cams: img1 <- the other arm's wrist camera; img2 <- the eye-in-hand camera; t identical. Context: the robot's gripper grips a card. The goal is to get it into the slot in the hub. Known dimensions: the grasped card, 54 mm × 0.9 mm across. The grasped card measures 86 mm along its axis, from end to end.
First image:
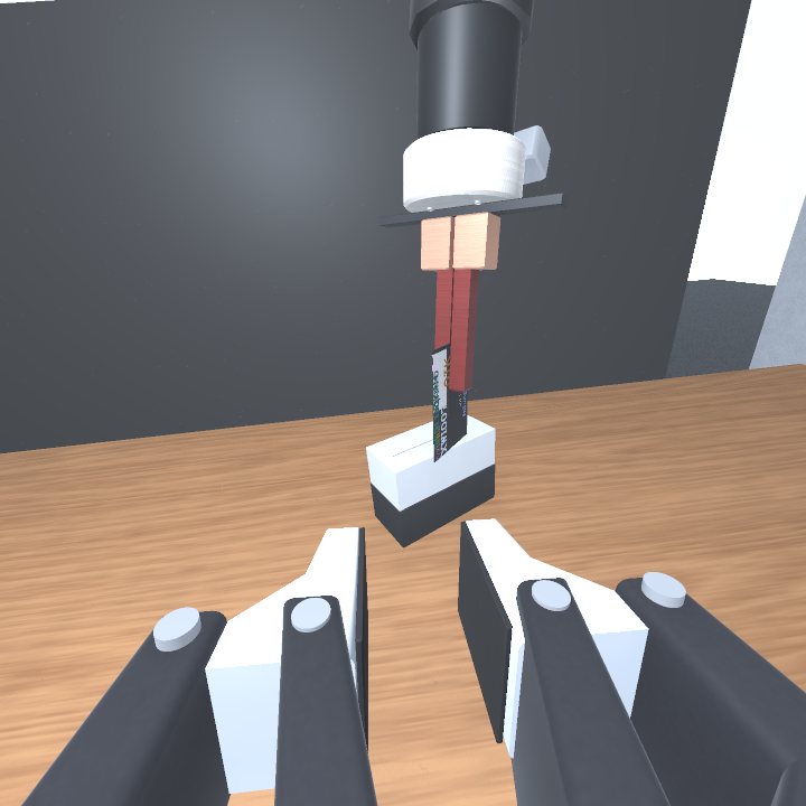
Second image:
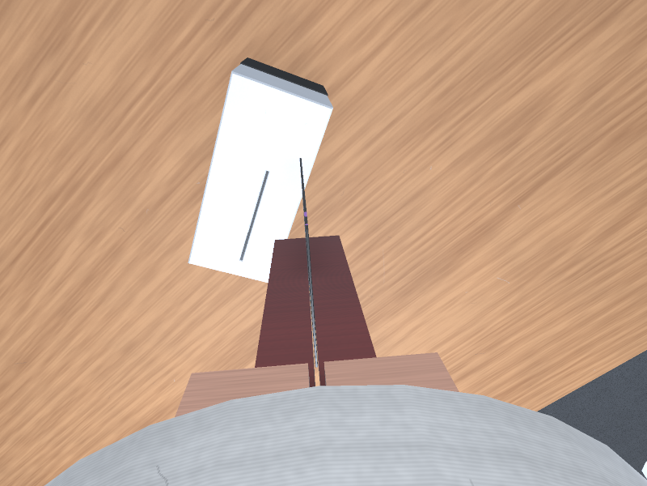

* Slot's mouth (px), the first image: (420, 444)
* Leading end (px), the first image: (451, 447)
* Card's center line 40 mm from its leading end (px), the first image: (451, 401)
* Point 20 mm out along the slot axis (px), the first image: (418, 423)
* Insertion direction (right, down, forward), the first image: [0.08, 0.91, 0.41]
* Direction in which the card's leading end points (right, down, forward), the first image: [0.05, 0.92, 0.38]
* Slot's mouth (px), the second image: (253, 218)
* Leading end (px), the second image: (304, 209)
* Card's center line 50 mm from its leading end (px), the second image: (307, 253)
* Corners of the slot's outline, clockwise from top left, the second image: (265, 172), (268, 173), (242, 259), (240, 258)
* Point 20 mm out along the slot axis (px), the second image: (249, 236)
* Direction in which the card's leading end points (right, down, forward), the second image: [-0.07, -0.44, 0.90]
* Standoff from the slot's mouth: 2.4 mm
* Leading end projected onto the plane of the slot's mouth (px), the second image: (304, 207)
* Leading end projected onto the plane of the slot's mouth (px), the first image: (451, 449)

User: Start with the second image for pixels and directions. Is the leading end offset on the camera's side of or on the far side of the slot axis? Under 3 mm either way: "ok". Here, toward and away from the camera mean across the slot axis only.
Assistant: Camera's side

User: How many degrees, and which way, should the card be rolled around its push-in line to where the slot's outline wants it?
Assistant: 22.1° clockwise.

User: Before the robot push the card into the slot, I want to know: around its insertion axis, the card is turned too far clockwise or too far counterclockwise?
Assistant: Too far counterclockwise

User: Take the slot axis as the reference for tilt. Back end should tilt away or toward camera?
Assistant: away

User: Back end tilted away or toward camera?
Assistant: toward

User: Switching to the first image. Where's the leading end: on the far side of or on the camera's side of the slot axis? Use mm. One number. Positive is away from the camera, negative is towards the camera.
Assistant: -10.7
